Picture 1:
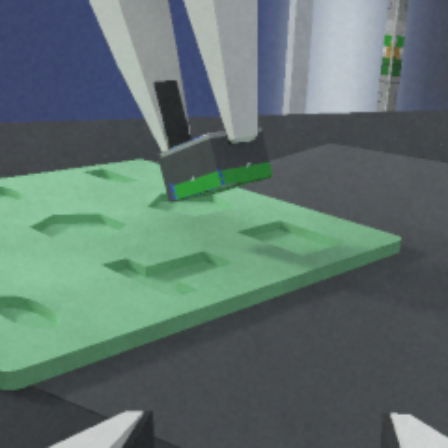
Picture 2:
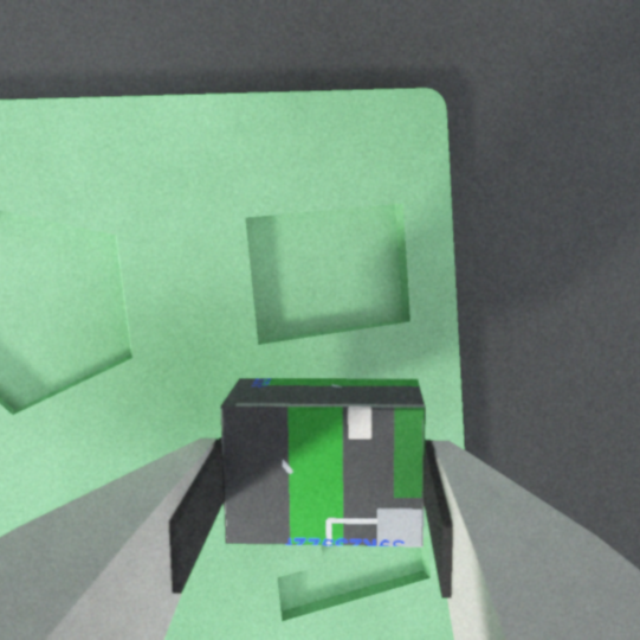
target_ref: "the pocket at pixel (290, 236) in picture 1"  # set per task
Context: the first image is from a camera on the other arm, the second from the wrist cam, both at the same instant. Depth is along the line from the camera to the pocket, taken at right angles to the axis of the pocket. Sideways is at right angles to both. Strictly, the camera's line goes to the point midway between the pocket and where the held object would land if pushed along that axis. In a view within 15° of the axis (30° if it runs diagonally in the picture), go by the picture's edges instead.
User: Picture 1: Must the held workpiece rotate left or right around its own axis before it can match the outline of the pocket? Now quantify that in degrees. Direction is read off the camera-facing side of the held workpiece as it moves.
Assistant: Right, 4°
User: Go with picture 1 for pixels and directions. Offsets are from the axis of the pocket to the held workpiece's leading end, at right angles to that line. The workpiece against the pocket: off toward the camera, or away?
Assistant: toward the camera
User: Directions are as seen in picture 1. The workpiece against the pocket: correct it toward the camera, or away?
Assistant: away
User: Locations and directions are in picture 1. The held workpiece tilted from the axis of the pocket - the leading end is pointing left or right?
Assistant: Right
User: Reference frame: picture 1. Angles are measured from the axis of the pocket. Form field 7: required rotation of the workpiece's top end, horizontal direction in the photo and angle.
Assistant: Right, 17°
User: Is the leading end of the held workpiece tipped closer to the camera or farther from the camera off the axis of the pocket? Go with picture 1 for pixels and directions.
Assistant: Closer
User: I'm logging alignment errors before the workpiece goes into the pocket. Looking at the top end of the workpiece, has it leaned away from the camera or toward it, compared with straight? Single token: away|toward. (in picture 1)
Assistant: away
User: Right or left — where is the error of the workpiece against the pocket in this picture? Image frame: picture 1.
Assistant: Left
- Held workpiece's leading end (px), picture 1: (220, 190)
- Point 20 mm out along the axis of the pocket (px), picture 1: (293, 194)
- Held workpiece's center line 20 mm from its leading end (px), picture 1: (208, 144)
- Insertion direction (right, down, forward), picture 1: [-0.06, 0.93, 0.37]
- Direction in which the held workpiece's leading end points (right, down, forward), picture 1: [0.23, 0.97, 0.10]
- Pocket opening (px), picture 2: (332, 272)
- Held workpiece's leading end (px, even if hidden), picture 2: (328, 439)
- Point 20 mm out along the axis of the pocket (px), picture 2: (363, 278)
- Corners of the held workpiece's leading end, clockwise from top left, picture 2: (242, 379), (415, 380), (413, 498), (245, 496)
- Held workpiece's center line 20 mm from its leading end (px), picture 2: (323, 474)
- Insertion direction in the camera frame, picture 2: [-0.36, -0.13, 0.93]
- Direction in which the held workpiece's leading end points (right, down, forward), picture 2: [0.04, -0.18, 0.98]
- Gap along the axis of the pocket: 24.0 mm
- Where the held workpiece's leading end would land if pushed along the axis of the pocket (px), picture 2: (295, 411)
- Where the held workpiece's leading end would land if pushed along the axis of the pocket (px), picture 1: (218, 243)
